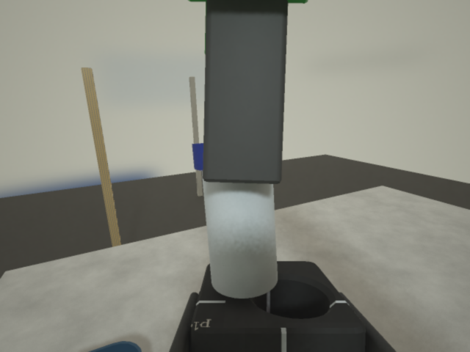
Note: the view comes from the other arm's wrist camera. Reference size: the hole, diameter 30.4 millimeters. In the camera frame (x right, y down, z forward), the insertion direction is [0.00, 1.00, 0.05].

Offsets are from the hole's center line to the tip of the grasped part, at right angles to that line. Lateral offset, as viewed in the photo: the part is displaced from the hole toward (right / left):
Left
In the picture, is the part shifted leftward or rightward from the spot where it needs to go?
It's shifted leftward.
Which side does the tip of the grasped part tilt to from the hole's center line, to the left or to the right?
Right
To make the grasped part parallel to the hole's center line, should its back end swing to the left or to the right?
Right
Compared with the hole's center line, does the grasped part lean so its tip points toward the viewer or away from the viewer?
Away
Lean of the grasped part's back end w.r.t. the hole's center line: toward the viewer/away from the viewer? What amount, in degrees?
Toward, 6°
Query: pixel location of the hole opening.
[289, 292]
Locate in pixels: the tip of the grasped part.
[244, 280]
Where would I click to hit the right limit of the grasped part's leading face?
[274, 280]
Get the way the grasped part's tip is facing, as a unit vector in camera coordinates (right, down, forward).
[0.07, 0.99, 0.14]
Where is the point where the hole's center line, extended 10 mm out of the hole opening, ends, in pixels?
[290, 268]
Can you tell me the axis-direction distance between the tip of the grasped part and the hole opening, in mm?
4.7 mm
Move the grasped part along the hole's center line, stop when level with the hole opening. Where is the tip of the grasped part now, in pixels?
[244, 291]
